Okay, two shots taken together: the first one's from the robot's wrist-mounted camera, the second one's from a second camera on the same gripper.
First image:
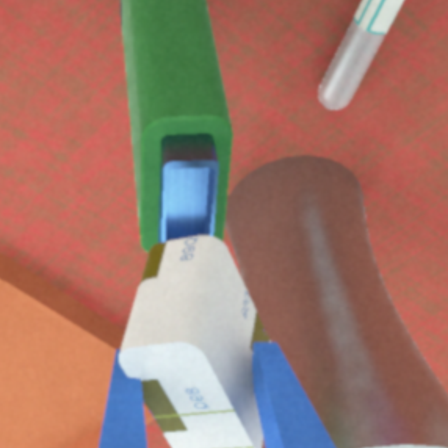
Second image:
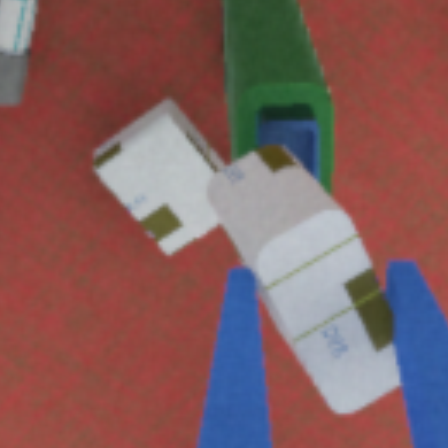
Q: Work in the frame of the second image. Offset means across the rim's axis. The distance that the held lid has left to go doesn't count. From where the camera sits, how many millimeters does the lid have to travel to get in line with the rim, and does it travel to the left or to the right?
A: 3 mm, to the right
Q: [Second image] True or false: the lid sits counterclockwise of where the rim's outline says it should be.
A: True.
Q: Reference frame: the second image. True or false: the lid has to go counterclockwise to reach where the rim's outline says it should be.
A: False.
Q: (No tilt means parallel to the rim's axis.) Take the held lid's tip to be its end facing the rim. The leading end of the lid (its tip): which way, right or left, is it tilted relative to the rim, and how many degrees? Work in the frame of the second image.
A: Left, 14.9°
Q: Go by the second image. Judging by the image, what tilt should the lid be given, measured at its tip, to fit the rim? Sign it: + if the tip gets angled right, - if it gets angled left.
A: 14.9°
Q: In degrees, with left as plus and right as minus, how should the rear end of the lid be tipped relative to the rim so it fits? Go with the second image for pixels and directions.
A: +14.9°
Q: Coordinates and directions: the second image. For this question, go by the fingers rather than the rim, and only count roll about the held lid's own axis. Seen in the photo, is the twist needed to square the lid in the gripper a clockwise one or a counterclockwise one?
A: It's a clockwise twist.
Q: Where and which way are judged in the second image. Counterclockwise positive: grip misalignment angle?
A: +23.5°
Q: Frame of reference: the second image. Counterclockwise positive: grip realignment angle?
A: -23.5°
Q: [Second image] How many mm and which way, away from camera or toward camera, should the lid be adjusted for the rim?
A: 3 mm away from the camera.
